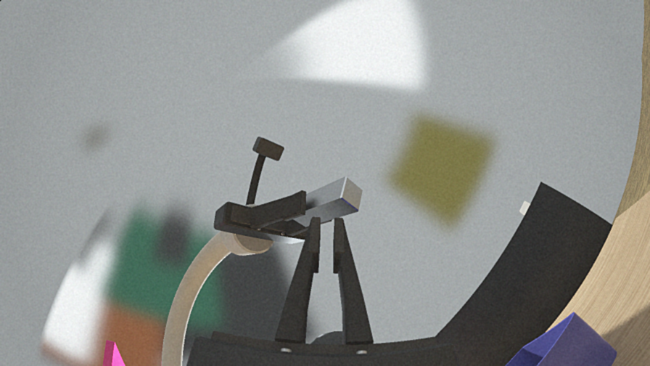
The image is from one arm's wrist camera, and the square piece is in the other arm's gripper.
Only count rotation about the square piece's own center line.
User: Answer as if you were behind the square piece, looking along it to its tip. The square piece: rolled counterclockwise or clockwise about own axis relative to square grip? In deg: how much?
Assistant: 18° counterclockwise

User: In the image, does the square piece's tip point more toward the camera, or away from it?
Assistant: Toward

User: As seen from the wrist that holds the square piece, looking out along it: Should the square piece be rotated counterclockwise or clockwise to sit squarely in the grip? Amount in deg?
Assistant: 18° clockwise

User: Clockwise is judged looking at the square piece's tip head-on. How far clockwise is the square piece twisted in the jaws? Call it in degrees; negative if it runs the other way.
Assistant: 18
